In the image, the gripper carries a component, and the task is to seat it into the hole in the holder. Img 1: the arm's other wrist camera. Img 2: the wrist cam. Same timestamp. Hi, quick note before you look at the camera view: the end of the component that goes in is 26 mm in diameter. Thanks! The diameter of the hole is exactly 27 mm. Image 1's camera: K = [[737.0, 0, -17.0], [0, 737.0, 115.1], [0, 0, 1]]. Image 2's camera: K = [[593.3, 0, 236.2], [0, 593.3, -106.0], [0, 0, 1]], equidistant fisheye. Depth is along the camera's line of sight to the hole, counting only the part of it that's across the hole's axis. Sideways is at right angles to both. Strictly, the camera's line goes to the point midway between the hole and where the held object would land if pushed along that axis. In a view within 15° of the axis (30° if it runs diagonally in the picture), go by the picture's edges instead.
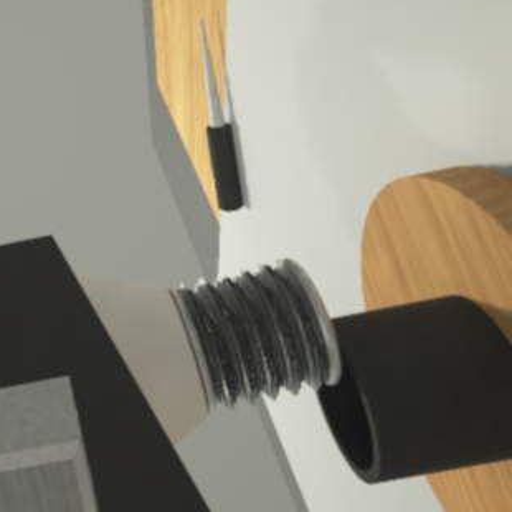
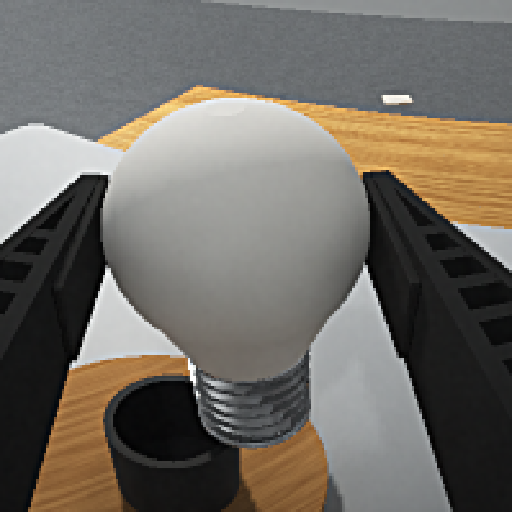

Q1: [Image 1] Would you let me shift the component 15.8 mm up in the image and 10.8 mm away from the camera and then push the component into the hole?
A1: Not yet. That move goes the wrong way. Tilt the component's back end 3° up in the image and 2° towards the camera, pivoting on its leading end. Shift the component 15.8 mm down in the image and 10.8 mm away from the camera. Then slide it straight in.
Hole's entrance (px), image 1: (339, 399)
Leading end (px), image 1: (312, 318)
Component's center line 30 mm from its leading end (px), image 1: (165, 355)
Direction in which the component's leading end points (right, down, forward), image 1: [0.96, -0.27, -0.08]
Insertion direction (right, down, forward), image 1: [0.98, -0.21, -0.06]
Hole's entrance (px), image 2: (171, 418)
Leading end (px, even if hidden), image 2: (254, 410)
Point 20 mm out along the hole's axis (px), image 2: (165, 366)
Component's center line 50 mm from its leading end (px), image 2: (238, 251)
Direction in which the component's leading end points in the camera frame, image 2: [0.07, 1.00, 0.02]
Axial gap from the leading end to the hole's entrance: 3.1 mm
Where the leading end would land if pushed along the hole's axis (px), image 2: (254, 418)
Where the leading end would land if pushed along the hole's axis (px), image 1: (328, 315)
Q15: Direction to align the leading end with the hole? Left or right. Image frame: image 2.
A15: Left
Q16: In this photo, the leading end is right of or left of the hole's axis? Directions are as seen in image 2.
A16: Right
